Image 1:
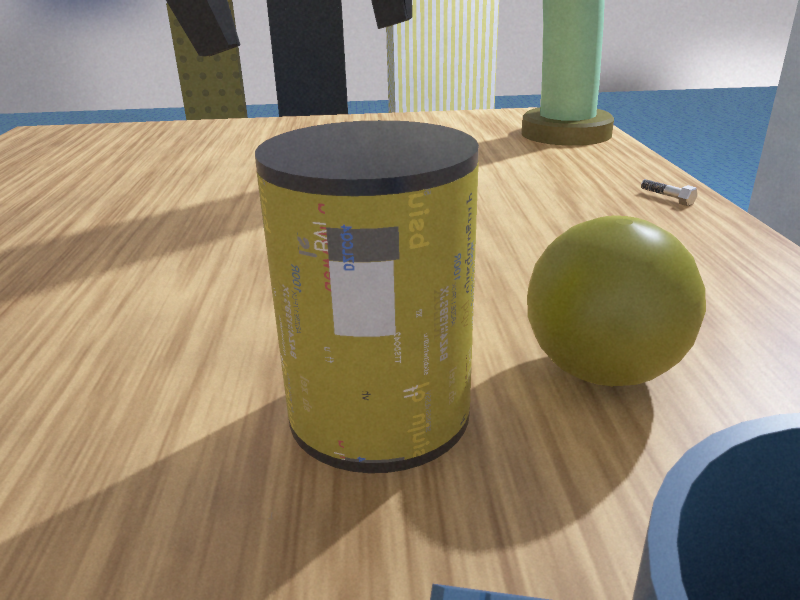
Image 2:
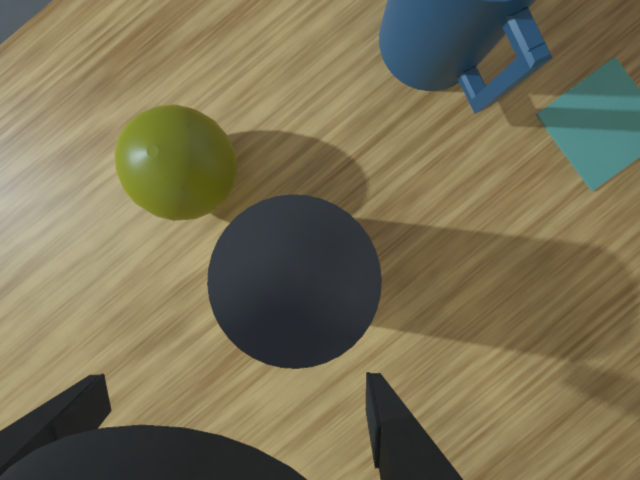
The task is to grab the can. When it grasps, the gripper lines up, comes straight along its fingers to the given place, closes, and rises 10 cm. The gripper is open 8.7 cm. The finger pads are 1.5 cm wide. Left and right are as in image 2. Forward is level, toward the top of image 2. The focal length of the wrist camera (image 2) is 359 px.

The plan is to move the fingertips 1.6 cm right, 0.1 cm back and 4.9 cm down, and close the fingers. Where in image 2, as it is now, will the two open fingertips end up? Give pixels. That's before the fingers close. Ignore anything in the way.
(202, 350) and (386, 349)

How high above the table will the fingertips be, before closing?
9.2 cm

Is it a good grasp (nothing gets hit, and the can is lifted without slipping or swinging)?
No.

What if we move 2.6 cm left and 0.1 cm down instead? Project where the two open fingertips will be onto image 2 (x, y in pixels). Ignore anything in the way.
(33, 391) and (288, 389)

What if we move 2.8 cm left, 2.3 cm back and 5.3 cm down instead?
(117, 393) and (295, 392)

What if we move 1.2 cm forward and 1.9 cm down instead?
(137, 341) and (359, 340)

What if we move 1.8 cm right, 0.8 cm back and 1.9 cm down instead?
(183, 391) and (406, 390)
